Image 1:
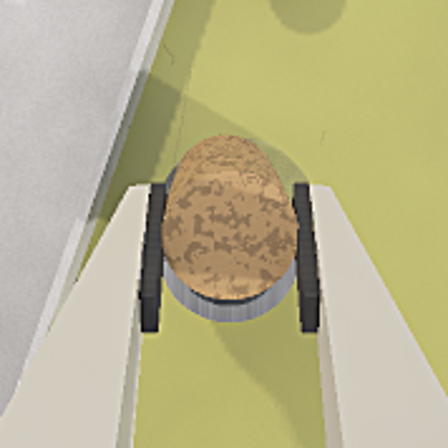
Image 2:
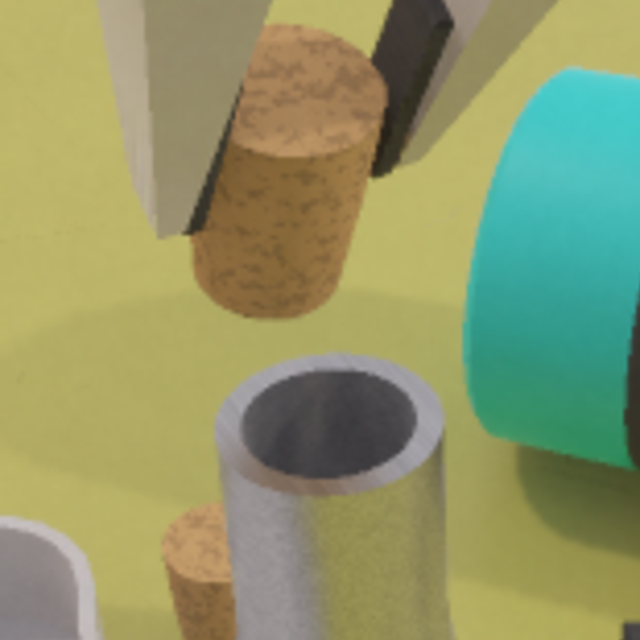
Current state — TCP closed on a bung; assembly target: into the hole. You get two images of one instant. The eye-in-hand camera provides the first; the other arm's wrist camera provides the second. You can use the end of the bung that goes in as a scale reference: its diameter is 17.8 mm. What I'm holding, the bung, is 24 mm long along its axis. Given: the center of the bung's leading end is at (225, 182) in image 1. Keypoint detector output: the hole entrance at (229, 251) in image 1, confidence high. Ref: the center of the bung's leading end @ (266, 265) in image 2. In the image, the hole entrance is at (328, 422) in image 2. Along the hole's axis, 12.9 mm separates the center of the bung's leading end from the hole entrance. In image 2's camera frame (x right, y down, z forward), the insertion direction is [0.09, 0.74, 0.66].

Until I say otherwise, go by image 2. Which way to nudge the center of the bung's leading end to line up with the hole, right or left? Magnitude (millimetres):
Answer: Right, 5.1 mm

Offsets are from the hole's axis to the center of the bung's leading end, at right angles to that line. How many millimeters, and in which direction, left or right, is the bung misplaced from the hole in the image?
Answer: 5.1 mm, left

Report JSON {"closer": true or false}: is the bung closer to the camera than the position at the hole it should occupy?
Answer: {"closer": false}

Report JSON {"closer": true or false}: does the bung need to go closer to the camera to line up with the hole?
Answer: {"closer": true}

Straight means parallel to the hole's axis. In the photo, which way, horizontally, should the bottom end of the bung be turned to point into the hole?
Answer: Right

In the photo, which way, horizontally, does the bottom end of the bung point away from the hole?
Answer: Left

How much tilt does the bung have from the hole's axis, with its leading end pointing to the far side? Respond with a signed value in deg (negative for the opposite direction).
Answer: +13

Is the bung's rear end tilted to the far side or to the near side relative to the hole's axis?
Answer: Near side
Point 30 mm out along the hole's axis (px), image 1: (223, 273)
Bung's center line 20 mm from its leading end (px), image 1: (229, 226)
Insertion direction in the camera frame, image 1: [0.03, -0.01, 1.00]
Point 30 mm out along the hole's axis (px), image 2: (309, 174)
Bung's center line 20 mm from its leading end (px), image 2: (284, 120)
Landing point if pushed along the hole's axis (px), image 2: (275, 363)
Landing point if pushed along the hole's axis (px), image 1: (227, 179)
